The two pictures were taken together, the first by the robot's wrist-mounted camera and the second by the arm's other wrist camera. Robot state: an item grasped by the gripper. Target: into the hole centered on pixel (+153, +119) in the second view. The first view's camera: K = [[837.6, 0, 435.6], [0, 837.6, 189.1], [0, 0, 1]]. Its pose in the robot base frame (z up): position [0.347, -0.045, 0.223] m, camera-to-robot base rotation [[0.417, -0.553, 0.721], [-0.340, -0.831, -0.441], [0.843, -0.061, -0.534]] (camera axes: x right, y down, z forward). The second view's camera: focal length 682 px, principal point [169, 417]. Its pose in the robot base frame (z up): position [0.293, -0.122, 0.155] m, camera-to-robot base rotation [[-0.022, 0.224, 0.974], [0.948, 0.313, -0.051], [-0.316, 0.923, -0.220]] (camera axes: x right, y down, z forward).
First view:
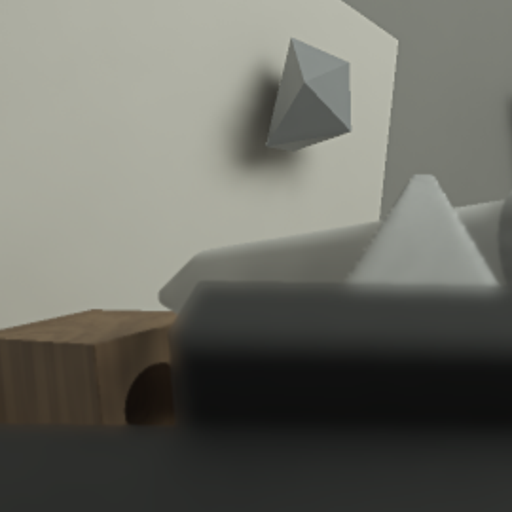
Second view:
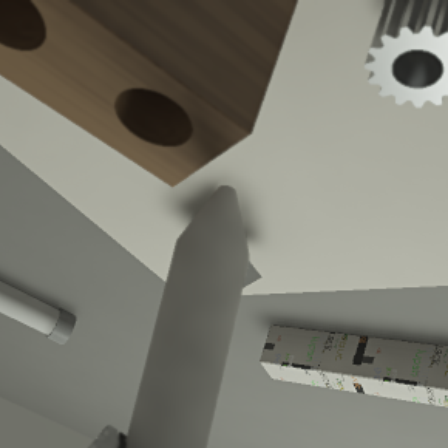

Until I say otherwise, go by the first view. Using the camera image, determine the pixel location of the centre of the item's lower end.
[166, 296]

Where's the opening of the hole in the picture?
[159, 403]

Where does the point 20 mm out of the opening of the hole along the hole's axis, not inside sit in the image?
[216, 410]

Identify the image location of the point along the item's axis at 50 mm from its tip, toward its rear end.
[317, 277]

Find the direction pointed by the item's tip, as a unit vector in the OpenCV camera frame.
[-0.82, 0.15, 0.55]

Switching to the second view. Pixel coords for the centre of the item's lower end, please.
[227, 190]

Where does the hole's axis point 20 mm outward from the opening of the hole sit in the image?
[126, 189]

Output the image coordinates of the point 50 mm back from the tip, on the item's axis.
[183, 370]

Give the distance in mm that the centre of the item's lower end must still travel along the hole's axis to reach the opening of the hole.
3.1 mm

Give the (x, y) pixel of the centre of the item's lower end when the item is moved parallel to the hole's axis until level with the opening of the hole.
[230, 180]

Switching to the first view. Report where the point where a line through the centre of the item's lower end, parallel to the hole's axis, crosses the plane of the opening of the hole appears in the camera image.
[157, 296]

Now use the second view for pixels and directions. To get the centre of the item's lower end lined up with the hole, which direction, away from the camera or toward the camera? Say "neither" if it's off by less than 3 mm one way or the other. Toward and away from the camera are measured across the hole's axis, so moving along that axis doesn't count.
Toward

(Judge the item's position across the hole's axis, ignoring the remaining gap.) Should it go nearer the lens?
Yes

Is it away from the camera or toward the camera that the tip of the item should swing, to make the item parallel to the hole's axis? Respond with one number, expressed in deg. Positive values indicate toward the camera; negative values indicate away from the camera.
-1

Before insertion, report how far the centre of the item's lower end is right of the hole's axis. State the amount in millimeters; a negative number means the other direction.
23.4

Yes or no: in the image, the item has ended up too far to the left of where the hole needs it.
No

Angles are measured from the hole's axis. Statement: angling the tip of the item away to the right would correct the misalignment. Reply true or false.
true
